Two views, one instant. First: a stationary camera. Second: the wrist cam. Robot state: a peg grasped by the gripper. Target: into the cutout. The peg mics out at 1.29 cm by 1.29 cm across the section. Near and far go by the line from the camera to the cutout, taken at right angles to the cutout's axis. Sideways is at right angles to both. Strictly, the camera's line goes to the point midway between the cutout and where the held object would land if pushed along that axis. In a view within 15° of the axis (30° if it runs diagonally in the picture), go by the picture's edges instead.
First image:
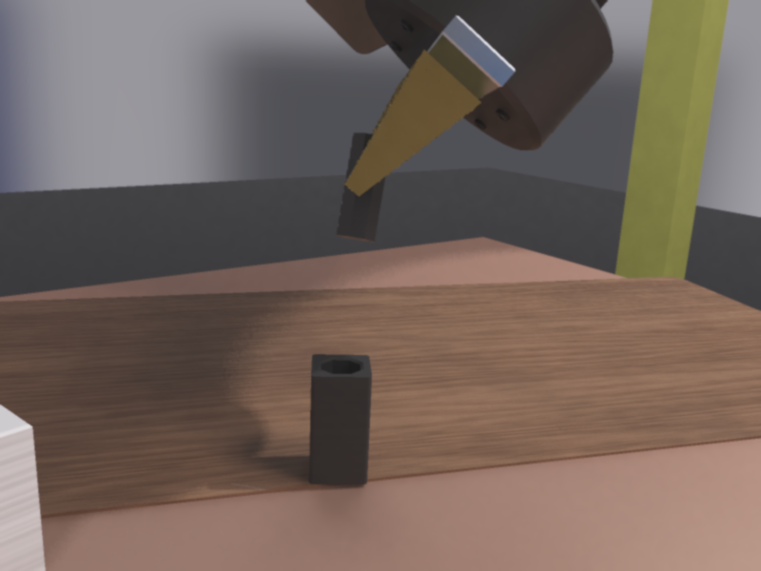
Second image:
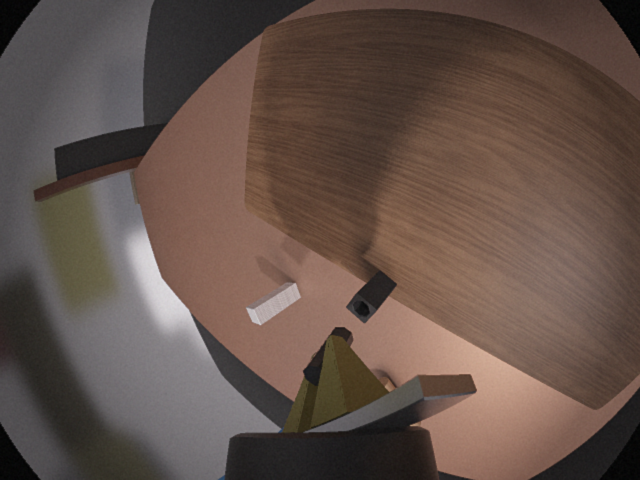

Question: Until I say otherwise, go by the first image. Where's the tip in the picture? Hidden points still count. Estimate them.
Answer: (355, 238)
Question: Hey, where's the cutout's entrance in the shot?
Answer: (341, 365)
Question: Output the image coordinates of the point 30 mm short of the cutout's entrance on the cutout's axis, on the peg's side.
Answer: (344, 278)
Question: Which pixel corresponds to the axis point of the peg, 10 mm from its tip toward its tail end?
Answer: (360, 209)
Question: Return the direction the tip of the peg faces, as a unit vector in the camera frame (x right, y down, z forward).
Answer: [-0.17, 0.99, 0.00]
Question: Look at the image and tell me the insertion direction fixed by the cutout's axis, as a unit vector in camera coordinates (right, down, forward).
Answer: [-0.04, 0.96, 0.27]
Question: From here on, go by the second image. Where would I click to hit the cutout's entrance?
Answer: (360, 308)
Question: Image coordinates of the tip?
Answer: (342, 336)
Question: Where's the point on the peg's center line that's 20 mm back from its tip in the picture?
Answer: (328, 357)
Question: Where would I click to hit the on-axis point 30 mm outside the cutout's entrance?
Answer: (337, 333)
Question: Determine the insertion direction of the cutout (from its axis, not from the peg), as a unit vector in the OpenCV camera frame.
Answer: [0.62, -0.32, 0.72]
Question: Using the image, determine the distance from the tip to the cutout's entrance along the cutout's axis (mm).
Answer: 39.9
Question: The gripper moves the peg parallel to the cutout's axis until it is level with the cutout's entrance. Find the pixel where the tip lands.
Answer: (374, 300)
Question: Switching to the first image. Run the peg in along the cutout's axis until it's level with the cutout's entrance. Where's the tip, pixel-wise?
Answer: (351, 349)
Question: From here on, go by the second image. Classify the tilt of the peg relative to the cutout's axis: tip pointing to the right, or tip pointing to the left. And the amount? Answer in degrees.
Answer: 8° left
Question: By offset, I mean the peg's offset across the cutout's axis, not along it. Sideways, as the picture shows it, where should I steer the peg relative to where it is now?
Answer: Further left
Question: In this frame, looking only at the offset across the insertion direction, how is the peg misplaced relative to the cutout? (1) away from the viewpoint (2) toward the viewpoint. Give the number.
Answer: 2
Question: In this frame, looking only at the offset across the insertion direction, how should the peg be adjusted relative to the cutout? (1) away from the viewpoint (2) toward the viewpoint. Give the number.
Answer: 1
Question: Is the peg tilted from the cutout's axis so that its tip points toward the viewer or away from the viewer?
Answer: away
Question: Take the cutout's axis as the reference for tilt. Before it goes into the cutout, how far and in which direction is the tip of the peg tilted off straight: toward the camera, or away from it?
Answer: 15° away from the camera
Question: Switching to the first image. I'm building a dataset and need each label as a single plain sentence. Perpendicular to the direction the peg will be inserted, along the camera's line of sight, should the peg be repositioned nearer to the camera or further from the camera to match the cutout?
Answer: It should be repositioned nearer to the camera.
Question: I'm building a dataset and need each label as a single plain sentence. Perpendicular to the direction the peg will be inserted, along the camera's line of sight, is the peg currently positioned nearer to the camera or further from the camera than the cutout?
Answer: It is positioned further from the camera.
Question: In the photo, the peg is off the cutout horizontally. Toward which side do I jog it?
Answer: The left side
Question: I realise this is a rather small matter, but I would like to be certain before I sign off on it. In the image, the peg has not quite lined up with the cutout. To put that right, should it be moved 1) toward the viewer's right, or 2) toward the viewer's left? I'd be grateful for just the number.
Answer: 2
